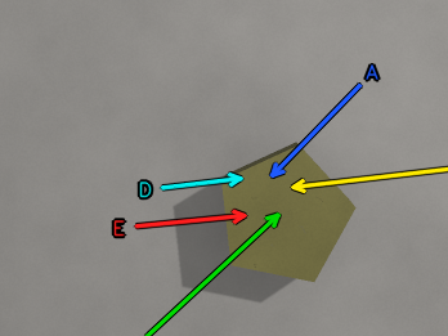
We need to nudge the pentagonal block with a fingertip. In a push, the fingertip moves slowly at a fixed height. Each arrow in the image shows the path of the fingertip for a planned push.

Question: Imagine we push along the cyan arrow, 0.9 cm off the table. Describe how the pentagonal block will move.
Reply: It slides, and turns clockwise by about 15° (seen from above).
